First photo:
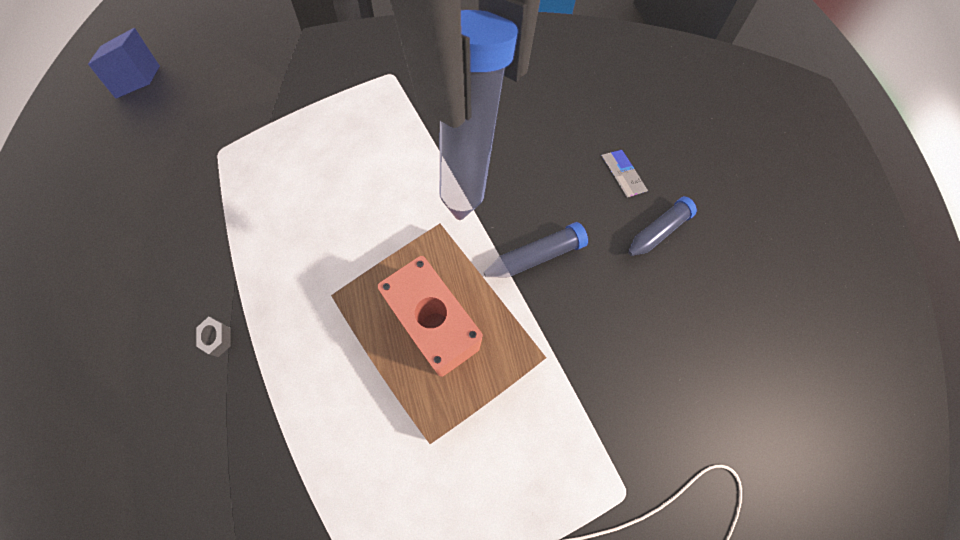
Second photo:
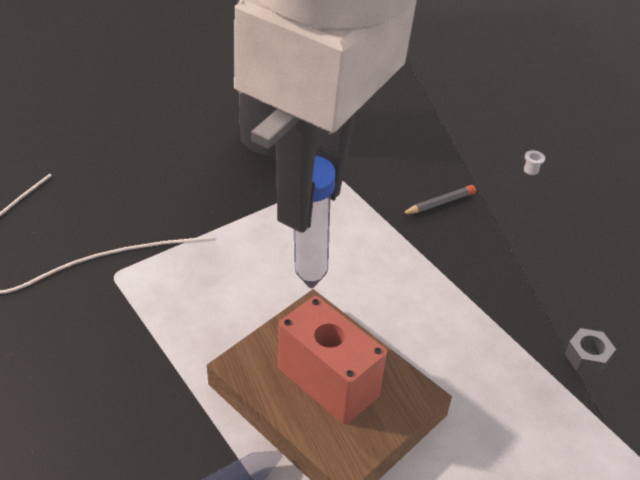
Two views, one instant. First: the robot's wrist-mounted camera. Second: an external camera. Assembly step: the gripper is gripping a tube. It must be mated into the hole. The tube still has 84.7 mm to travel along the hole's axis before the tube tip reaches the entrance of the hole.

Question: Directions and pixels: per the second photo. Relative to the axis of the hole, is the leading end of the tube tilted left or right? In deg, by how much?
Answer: Right, 2°
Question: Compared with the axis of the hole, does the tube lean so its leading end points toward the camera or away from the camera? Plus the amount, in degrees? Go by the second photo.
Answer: Away, 7°
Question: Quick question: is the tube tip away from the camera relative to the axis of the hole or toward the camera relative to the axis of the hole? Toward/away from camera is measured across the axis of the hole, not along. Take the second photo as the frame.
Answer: Toward
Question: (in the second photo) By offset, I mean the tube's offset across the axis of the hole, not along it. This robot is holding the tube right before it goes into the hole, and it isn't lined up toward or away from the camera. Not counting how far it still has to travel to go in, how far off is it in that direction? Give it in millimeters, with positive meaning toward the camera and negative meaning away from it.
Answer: +30.3 mm
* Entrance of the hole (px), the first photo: (430, 312)
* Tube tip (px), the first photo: (459, 216)
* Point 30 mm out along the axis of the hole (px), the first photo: (426, 300)
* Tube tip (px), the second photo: (311, 285)
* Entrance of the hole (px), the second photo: (329, 335)
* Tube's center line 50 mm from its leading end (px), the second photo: (311, 233)
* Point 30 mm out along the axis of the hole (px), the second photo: (331, 307)
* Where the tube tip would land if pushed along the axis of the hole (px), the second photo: (306, 368)
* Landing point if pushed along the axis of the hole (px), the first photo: (461, 275)
